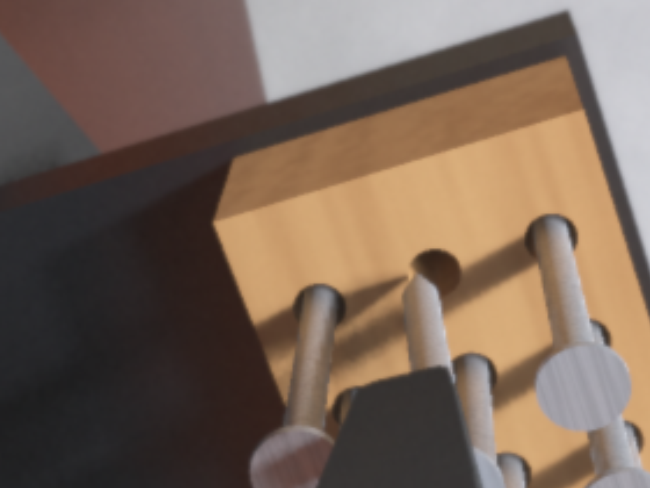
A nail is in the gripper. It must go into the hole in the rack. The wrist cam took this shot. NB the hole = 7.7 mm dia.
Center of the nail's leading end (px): (416, 275)
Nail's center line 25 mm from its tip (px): (429, 358)
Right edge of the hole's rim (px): (461, 272)
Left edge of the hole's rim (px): (407, 273)
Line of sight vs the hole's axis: 29.0°
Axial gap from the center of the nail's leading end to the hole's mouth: 1.1 mm
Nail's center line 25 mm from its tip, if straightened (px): (416, 378)
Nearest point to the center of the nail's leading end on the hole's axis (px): (435, 277)
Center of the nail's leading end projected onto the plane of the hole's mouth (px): (416, 271)
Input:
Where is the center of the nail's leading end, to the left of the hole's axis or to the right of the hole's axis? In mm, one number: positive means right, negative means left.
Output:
-2.6
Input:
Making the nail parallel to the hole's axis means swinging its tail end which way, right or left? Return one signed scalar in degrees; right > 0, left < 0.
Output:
-3.7
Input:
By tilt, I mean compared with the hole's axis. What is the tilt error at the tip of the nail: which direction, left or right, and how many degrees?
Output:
Left, 3.7°
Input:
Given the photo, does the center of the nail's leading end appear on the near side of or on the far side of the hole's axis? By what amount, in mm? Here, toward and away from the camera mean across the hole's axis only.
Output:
Near side, 0.3 mm
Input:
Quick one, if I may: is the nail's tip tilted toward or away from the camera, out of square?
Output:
Away
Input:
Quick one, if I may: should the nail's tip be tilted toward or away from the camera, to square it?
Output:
Toward
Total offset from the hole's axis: 2.6 mm
